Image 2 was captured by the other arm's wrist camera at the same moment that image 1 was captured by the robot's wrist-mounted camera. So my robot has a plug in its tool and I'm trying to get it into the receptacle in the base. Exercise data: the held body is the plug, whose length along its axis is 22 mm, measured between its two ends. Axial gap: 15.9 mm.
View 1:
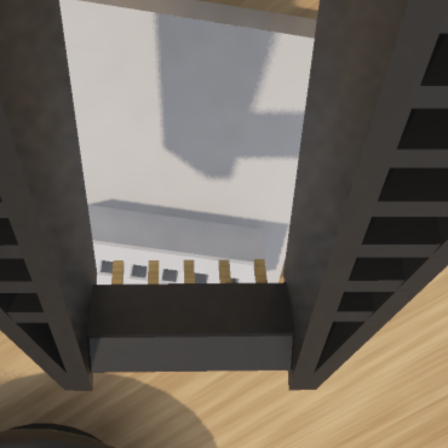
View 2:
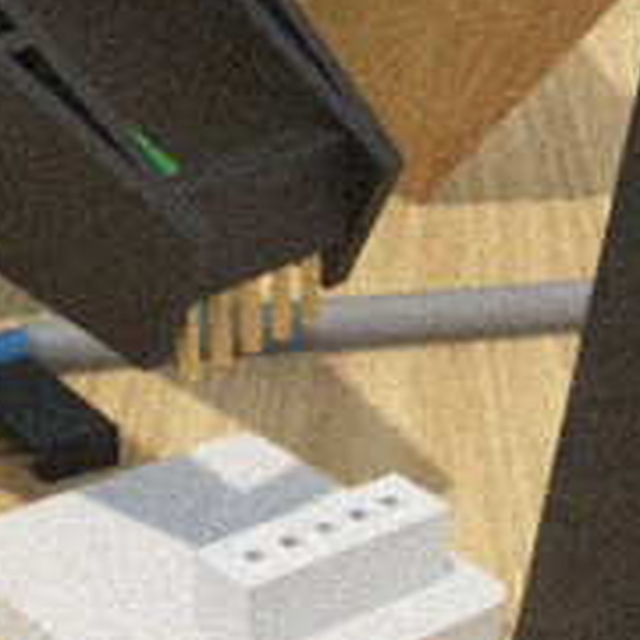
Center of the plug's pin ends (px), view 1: (188, 264)
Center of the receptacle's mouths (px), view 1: (170, 276)
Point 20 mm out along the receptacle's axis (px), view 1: (168, 357)
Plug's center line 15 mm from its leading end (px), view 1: (190, 324)
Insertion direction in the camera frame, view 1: [-0.01, -0.63, 0.78]
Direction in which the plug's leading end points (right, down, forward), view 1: [-0.02, -0.57, 0.82]
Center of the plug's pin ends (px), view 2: (252, 350)
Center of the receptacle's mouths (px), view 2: (324, 525)
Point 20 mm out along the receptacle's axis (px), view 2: (332, 362)
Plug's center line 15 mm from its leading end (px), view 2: (248, 218)
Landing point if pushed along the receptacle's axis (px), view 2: (250, 475)
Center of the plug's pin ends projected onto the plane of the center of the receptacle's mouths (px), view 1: (188, 203)
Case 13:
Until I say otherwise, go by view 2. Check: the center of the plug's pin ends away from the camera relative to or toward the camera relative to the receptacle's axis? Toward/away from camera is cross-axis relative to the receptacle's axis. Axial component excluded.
Away
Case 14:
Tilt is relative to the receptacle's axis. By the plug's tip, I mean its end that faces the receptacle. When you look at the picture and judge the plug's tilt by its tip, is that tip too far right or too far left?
The tip is too far right.
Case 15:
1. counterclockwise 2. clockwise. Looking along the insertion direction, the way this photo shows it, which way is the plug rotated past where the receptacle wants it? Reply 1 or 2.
1
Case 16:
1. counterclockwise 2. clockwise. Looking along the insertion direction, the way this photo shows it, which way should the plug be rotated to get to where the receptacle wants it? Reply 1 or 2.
2
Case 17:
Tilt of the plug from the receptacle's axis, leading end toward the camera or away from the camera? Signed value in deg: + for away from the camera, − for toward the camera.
-3.3
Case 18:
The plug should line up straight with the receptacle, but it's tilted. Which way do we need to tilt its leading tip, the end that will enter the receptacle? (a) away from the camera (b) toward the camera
a
